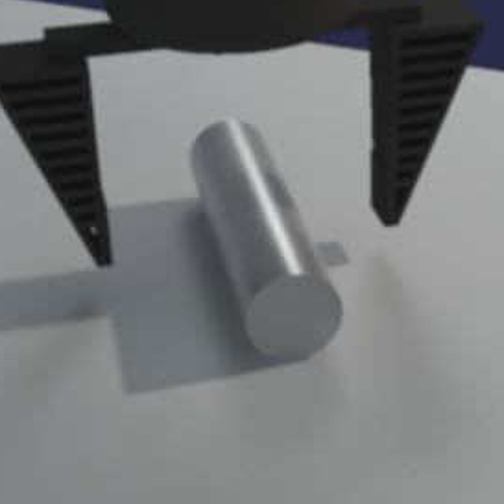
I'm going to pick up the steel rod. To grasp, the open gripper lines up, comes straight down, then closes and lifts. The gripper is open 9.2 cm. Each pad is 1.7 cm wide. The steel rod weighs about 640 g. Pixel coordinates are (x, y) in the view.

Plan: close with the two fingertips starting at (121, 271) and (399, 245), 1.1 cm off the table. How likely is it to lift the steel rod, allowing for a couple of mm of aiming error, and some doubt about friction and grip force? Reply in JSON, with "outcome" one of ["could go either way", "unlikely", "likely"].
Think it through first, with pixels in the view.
Way in: clear.
The fingers overlap it by 1.9 cm from their tips.
Width at the pads: 3.0 cm
Once gripped, the pads press on it head-on.
Weight: about 640 g
Center of mass: (258, 228), 1.4 cm horizontally from the middle of where it's gripped
The pads can hold that.
Answer: {"outcome": "likely"}
